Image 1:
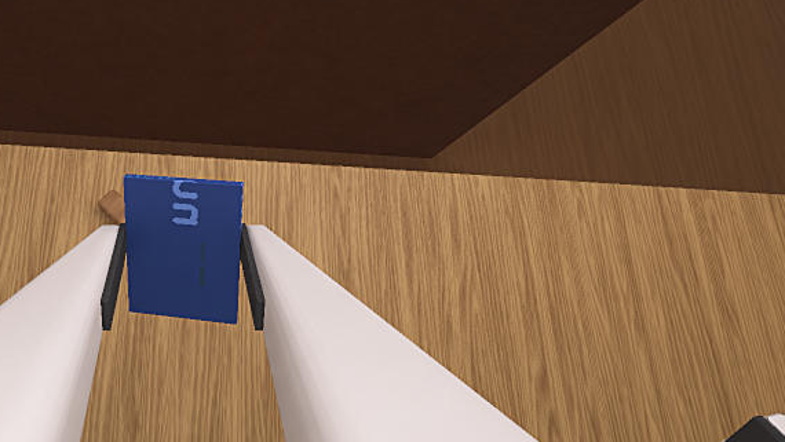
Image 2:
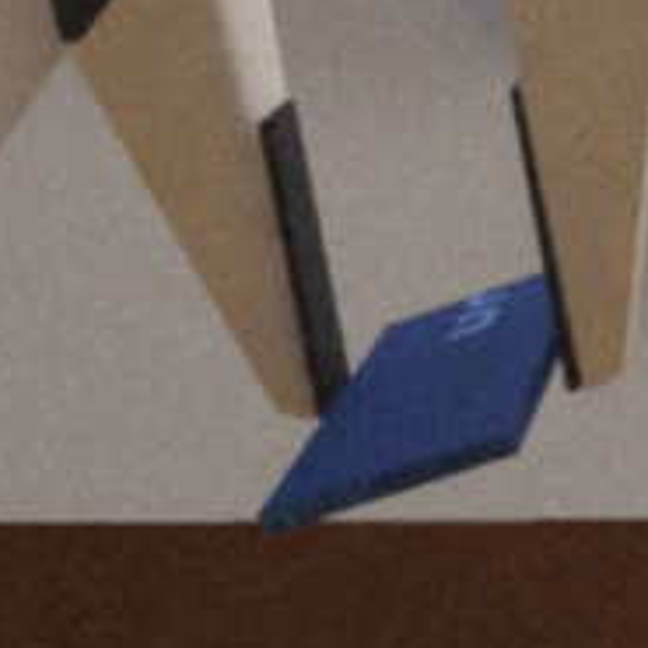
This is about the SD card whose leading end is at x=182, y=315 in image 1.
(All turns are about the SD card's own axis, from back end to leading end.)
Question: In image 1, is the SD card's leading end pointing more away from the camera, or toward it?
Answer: away

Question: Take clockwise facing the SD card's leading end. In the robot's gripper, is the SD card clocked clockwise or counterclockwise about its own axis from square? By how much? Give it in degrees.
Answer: counterclockwise, 11.9°
